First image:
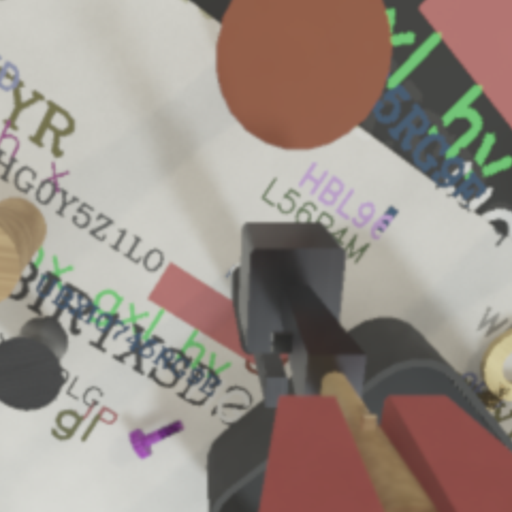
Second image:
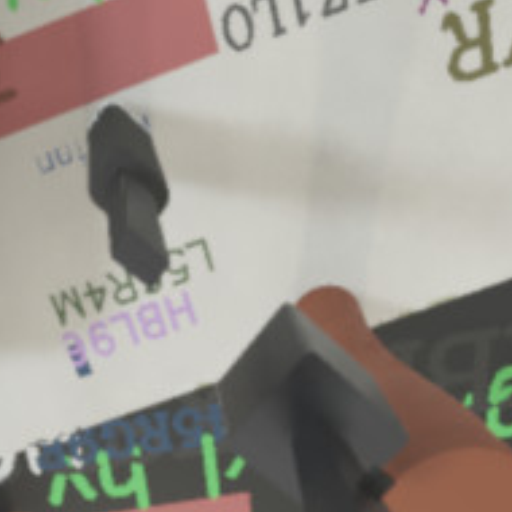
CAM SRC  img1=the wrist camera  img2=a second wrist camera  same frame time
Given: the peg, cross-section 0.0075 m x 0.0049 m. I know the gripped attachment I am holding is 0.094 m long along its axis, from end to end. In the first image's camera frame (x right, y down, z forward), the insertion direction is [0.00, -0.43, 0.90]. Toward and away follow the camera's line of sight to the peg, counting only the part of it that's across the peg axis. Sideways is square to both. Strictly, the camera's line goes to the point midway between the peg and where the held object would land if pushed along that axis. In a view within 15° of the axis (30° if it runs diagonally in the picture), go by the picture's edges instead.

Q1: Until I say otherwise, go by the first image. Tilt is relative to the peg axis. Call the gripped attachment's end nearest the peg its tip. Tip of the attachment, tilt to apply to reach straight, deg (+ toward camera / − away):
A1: -2°

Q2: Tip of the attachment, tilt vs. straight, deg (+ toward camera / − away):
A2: 2°

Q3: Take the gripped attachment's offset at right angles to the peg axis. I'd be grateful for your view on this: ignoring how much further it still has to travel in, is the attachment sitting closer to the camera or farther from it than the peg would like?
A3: closer

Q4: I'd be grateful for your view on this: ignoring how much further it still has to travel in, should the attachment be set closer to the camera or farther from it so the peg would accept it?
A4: farther

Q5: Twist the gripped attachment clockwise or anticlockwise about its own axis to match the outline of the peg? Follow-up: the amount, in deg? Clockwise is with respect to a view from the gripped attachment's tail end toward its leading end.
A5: 0°
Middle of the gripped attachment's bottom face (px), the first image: [280, 269]
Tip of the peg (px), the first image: [276, 392]
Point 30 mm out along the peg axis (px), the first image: [293, 454]
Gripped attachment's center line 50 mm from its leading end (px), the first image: [320, 363]
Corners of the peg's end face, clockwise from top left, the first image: [266, 377], [288, 377], [286, 407], [265, 407]
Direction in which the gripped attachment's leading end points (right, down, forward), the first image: [0.00, -0.47, 0.88]
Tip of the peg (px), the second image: [140, 259]
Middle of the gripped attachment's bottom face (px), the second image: [295, 383]
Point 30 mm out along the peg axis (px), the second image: [153, 331]
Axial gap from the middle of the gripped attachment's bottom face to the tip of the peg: 2.7 mm
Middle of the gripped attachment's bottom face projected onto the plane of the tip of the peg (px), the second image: [292, 376]
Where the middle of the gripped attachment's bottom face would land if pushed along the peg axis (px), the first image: [279, 266]
